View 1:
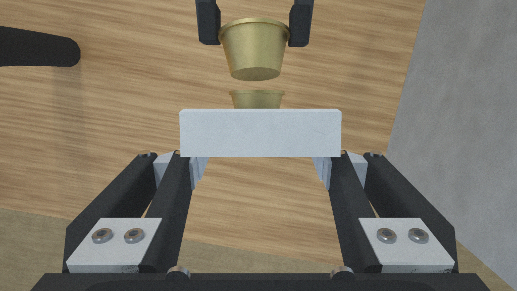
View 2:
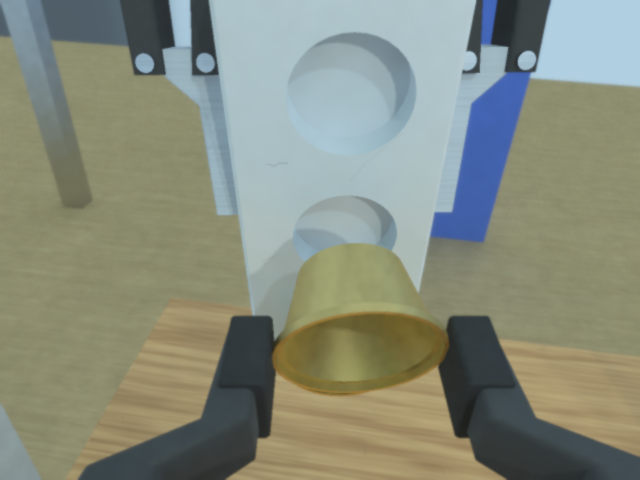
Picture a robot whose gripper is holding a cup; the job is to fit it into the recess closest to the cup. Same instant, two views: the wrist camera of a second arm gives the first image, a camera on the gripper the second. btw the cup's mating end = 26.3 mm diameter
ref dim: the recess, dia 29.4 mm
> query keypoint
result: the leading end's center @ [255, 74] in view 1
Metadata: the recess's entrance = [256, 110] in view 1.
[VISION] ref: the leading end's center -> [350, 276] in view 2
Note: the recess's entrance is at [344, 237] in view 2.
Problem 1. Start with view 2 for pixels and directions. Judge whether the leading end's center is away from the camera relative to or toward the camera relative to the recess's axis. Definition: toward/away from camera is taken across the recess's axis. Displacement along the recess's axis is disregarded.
Toward
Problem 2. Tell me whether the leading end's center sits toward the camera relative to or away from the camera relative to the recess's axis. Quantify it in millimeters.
Toward, 4 mm
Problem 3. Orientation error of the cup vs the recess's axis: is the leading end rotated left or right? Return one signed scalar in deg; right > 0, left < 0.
-1
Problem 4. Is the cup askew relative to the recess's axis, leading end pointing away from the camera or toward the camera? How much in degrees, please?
Toward, 9°
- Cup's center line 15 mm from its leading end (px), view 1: [254, 47]
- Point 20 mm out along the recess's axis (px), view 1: [255, 73]
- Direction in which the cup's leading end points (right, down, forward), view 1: [0.03, 1.00, -0.05]
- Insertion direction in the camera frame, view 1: [0.00, 1.00, 0.10]
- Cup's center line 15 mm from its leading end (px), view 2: [357, 330]
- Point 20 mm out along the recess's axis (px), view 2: [349, 290]
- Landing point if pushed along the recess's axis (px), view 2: [346, 227]
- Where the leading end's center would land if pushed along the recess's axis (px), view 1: [255, 110]
